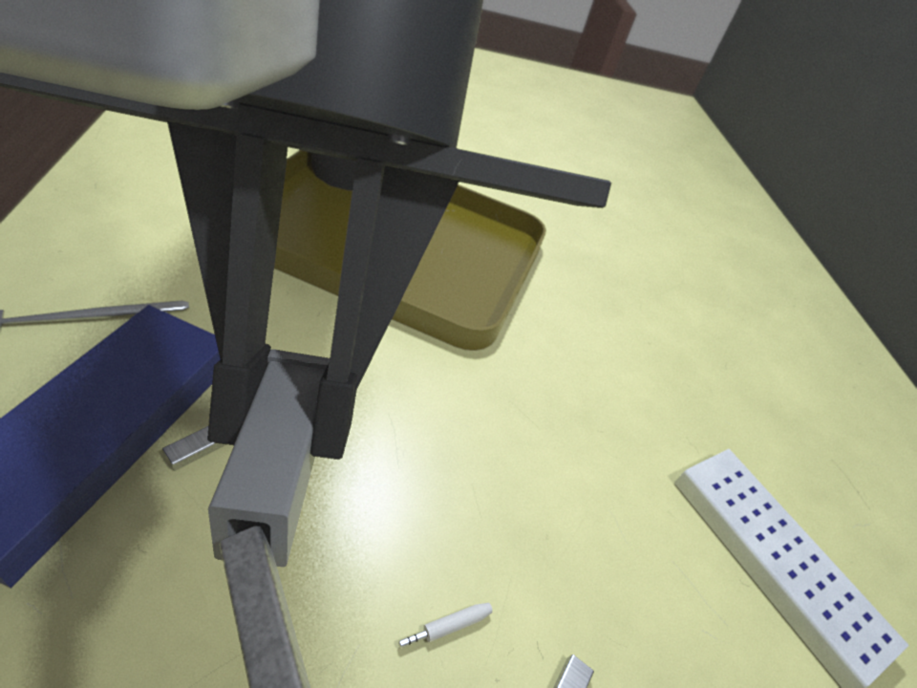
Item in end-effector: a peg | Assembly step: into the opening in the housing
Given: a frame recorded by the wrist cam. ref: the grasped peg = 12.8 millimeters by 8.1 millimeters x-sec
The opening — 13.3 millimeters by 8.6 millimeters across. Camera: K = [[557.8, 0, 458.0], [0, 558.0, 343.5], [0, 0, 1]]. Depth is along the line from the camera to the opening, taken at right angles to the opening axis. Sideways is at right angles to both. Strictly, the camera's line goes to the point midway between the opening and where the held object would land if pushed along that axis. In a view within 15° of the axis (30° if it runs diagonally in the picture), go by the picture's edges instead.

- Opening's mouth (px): (249, 538)
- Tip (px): (246, 547)
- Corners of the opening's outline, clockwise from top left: (226, 517), (270, 523), (270, 557), (229, 553)
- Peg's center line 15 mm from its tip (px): (263, 614)
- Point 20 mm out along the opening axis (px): (216, 638)
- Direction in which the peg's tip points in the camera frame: [-0.46, -0.59, 0.66]
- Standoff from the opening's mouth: 2.2 mm
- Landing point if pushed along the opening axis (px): (249, 538)
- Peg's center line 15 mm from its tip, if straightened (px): (222, 622)

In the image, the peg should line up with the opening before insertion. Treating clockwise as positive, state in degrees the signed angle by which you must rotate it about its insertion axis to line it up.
+13°

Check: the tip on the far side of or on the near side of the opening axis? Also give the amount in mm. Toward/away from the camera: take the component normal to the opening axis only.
0.1 mm to the near side

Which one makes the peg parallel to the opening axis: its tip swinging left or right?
Right

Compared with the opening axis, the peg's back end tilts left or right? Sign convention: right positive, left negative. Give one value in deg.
+26
